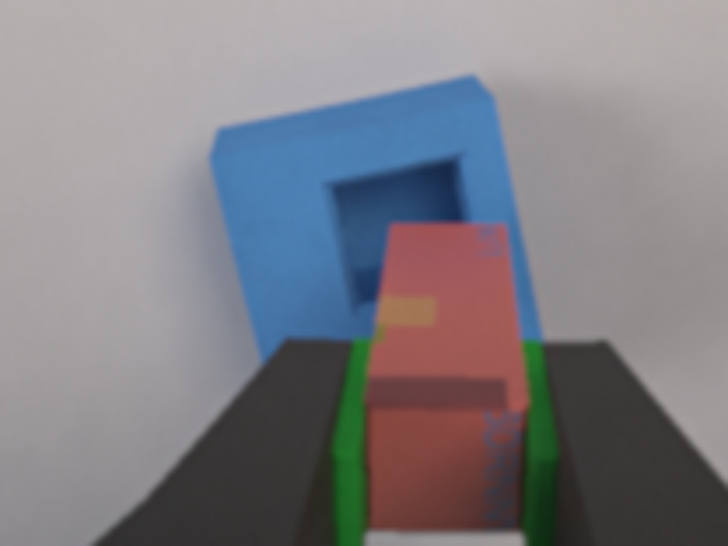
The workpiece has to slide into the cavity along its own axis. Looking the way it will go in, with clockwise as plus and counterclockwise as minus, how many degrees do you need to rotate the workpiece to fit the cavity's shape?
-12°

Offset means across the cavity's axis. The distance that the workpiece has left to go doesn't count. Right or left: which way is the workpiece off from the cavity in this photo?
It's off to the right.

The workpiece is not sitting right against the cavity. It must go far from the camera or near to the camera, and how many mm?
Near to the camera, by 4.0 mm.

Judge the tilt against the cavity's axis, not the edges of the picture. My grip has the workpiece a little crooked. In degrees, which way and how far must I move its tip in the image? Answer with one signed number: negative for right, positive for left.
8°

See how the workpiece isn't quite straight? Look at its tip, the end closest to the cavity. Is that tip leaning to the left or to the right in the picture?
Right
